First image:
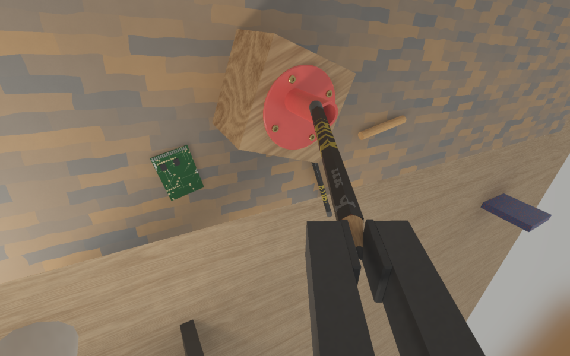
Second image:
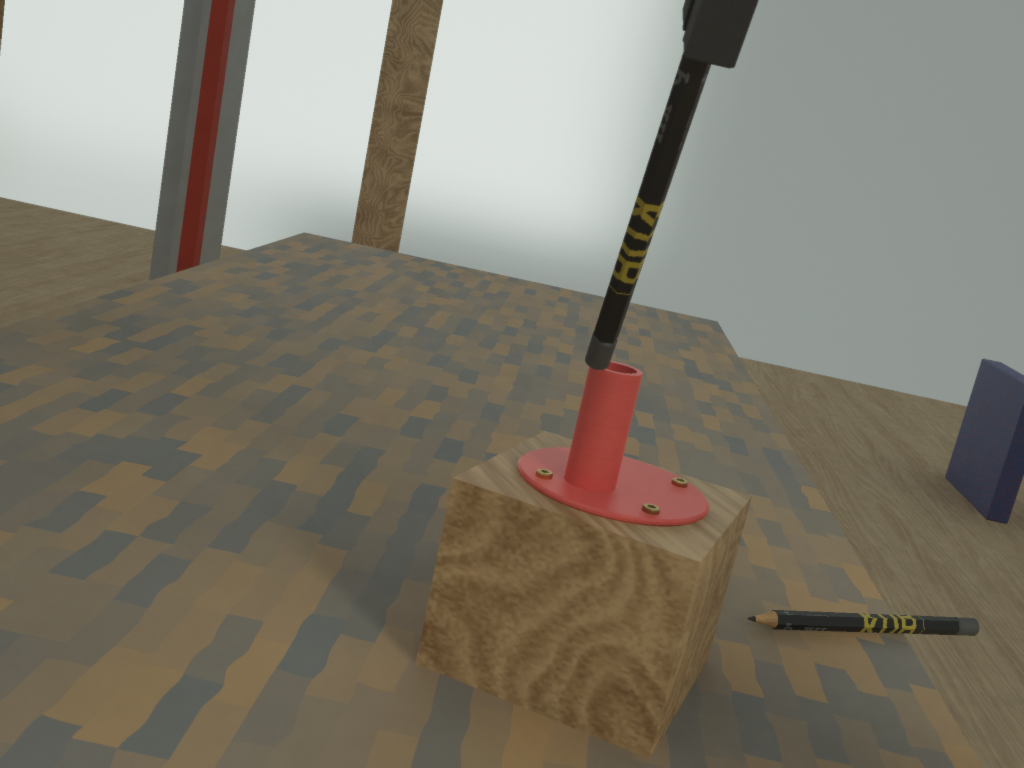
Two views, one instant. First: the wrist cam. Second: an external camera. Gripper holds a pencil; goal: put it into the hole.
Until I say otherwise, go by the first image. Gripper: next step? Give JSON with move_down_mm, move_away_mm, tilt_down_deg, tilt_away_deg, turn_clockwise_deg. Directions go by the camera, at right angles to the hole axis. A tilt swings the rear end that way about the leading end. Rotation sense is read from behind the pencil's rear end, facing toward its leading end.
{"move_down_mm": 2.2, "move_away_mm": 16.1, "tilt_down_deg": -14, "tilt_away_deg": 27, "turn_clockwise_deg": 0}
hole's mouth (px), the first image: x=327, y=115
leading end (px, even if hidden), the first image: x=315, y=106
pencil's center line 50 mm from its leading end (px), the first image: x=324, y=134
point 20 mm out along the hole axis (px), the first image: x=345, y=123
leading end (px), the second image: x=596, y=363
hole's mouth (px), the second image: x=616, y=367
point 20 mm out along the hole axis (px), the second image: x=628, y=315
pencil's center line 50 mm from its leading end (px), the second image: x=632, y=255
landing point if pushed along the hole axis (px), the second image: x=594, y=370
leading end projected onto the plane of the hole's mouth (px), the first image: x=313, y=105
